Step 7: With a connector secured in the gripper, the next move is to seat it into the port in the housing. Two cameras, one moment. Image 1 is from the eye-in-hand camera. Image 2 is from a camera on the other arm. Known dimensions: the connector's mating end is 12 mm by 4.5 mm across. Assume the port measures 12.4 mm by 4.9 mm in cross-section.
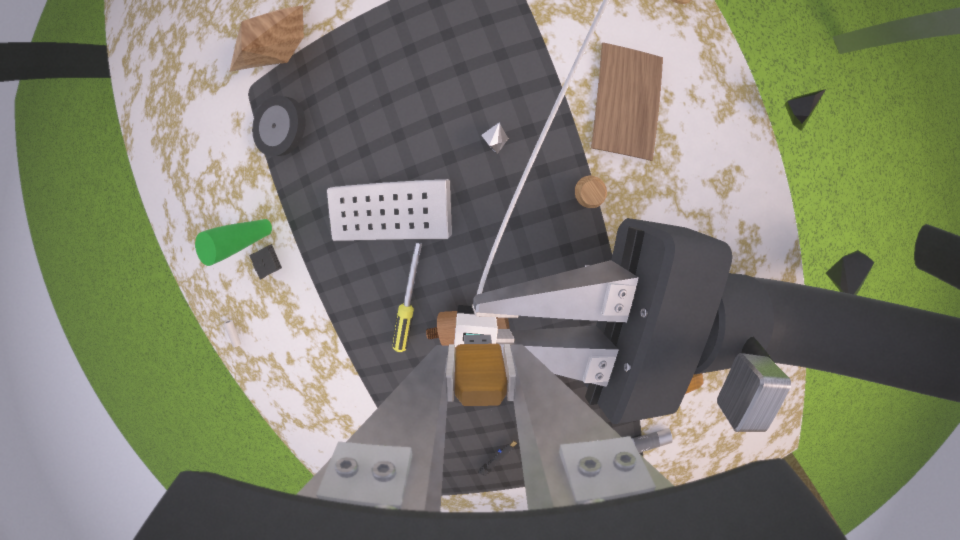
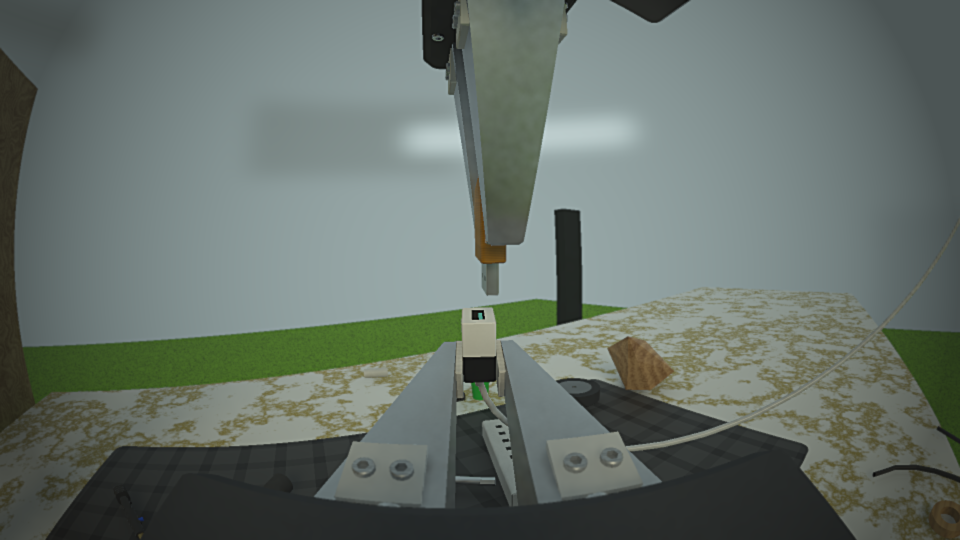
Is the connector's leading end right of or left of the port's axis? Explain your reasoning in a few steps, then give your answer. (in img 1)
Tip at (477, 338), port at (475, 338)
Gap along the axis ≈ 8.9 mm
Pushed straight in, it lands at (477, 329)
Its miss has a component of 1.7 px right
Scale that way ≈ 2.12 px/mm
Offset = 1.7 / 2.12 = 0.8 mm
Final answer: Right
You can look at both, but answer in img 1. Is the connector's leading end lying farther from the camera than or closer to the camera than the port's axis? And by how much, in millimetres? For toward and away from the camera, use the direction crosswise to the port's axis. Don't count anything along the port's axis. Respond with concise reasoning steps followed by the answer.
Img 1: tip at (477, 338), port at (475, 338)
Img 2: tip at (489, 291), port at (478, 314)
Let g be the gap along the axis, d the offset away from img 1's camera, and s the offset to the right in img 1
s ≈ 0.8 mm
In img 1 it looks 0.4 mm out along the axis: 0.49 g + 0.87 d = 0.4
In img 2 it looks 8.5 mm out along the axis: 0.95 g - 0.05 d - 0.3 s = 8.5
Solving: g = 9.0 mm, d = -4.6 mm
Final answer: Closer, 4.6 mm
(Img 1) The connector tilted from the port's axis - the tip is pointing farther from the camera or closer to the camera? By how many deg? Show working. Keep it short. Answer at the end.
If it were straight, the connector would be seen about 29° from end-on
It's seen about 29° from end-on
Its tail end leans 29 - 29 = 0°
Final answer: 0°
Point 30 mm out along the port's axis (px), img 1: (476, 374)
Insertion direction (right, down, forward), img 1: [-0.02, -0.32, 0.95]
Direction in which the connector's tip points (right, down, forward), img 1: [-0.03, -0.31, 0.95]
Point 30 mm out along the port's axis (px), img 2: (476, 234)
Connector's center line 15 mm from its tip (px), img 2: (489, 251)
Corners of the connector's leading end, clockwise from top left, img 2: (481, 287), (493, 287), (498, 295), (486, 295)
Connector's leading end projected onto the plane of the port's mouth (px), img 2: (490, 314)
